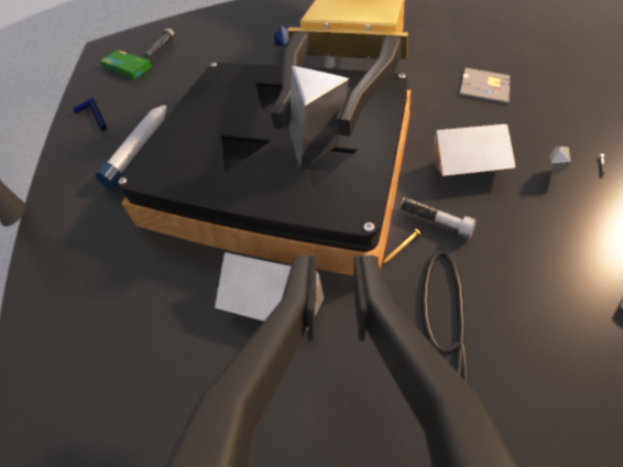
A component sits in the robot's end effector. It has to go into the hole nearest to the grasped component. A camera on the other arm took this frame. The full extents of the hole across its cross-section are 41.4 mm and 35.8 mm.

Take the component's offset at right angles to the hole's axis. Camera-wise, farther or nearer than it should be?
Farther
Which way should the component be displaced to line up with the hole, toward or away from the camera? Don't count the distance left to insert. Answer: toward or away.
toward
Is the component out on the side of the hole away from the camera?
Yes
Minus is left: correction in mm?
7.6 mm
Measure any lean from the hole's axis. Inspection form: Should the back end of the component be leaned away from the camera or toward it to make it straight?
The back end should be leaned 7° away from the camera.
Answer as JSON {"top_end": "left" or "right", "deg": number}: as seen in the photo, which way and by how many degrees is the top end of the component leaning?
{"top_end": "right", "deg": 9}
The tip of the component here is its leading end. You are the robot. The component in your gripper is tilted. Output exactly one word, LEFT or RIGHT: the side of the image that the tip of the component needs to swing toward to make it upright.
RIGHT
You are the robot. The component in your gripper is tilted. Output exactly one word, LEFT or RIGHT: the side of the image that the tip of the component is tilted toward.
LEFT
